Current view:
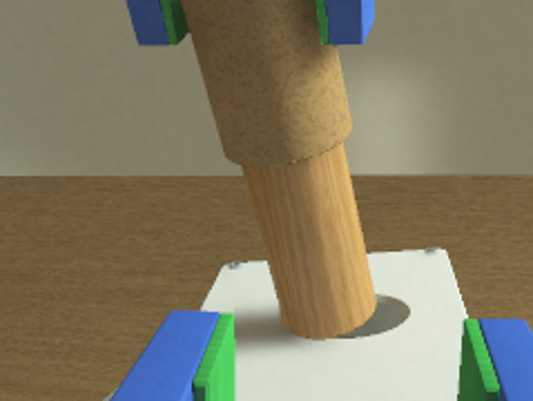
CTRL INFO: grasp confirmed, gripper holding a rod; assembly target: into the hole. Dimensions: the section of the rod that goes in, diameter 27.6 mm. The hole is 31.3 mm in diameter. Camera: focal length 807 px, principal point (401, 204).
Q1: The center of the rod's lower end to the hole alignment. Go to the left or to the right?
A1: Right
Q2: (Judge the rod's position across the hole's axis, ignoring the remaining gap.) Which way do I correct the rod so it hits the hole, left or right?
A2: right
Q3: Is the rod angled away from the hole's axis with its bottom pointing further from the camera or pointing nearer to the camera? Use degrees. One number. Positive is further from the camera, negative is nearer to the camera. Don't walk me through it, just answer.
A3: 11
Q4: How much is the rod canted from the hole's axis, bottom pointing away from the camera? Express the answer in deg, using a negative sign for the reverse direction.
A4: 11
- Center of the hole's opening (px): (352, 314)
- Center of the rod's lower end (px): (330, 313)
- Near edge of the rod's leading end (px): (333, 337)
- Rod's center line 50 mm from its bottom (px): (293, 159)
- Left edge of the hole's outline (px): (300, 319)
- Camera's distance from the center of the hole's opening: 24.5 cm
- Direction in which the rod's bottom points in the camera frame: [0.16, 0.88, 0.44]
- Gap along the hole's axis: 2.9 mm
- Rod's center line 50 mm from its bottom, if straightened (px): (316, 146)
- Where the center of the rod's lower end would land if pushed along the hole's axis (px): (331, 323)
